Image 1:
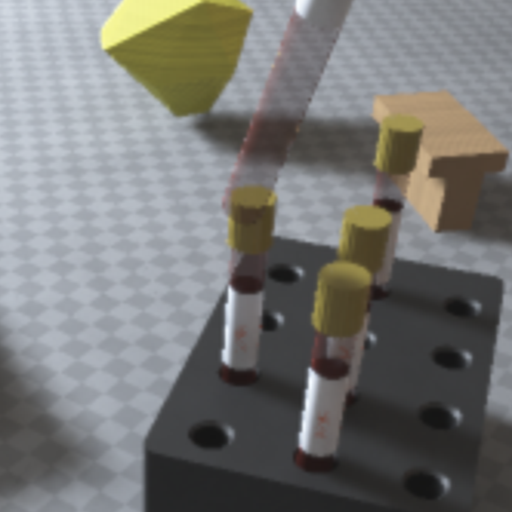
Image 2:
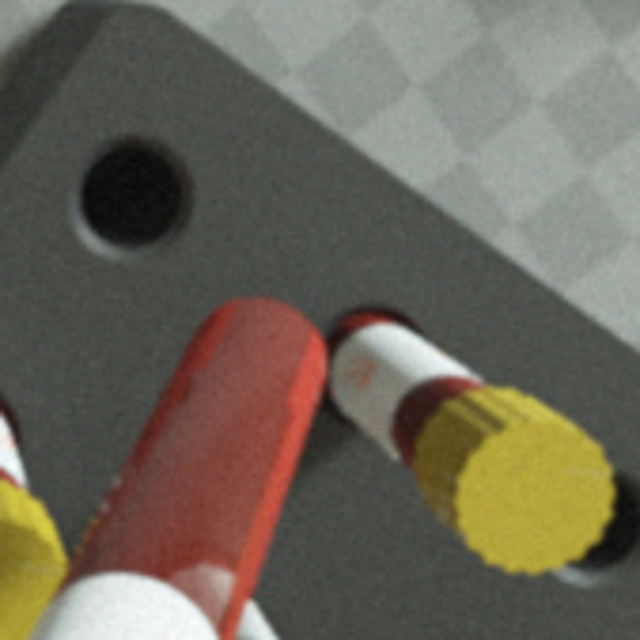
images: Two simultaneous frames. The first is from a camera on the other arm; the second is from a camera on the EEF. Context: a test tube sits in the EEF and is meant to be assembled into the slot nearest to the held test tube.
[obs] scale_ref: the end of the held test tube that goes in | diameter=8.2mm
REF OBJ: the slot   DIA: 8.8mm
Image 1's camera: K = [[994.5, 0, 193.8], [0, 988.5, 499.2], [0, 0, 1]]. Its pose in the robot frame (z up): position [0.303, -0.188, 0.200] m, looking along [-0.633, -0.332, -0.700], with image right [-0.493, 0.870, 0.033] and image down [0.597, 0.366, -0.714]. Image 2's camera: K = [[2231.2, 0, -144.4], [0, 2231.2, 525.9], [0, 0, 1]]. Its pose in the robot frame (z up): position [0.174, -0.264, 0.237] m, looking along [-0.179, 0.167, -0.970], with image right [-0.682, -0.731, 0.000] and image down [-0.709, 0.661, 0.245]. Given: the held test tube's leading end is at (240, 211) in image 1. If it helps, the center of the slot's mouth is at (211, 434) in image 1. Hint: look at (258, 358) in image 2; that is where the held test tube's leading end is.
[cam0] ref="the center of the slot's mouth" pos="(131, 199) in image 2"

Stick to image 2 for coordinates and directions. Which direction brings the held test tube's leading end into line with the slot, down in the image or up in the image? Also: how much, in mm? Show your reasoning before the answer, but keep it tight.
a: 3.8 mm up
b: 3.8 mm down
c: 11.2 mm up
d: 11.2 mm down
Leading end at (258, 358), slot at (131, 199)
Gap along the axis ≈ 56.4 mm
Pushed straight in, it lands at (141, 243)
Its miss has a component of 44.9 px down in the image
Scale that way ≈ 11.89 px/mm
Offset = 44.9 / 11.89 = 3.8 mm
So: a
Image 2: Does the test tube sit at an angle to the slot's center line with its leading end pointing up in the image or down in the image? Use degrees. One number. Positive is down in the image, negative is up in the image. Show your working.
Leading end at (258, 358)
30 mm back along its center line: (174, 549)
If it were straight, that would be at (369, 468)
The difference has a component of 89.2 px down in the image
At about 20.42 px/mm, that's 89.2 / 20.42 = 4.4 mm
Its rear end leans asin(4.4 / 30) = 8° that way, so its leading end points up in the image
So: -8
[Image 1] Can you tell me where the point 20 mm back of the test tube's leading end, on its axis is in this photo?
(273, 128)
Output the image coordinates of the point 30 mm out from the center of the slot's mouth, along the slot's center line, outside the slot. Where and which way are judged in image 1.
(217, 328)
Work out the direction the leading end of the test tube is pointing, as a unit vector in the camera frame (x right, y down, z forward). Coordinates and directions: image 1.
[-0.26, 0.50, 0.82]
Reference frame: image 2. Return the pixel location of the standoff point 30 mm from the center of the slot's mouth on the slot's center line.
(182, 242)
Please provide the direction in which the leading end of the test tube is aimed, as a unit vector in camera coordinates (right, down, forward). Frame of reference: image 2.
[0.29, -0.37, 0.88]
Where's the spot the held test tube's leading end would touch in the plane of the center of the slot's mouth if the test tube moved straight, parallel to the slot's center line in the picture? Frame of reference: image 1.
(225, 429)
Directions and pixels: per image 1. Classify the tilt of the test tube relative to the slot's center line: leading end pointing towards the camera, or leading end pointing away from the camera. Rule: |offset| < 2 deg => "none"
away
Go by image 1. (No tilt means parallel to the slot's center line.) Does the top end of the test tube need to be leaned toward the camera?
No
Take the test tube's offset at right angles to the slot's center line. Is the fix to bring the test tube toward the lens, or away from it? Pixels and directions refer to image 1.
Toward the lens, 2.2 mm.
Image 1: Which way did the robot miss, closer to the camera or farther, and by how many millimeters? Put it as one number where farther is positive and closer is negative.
+2.2 mm
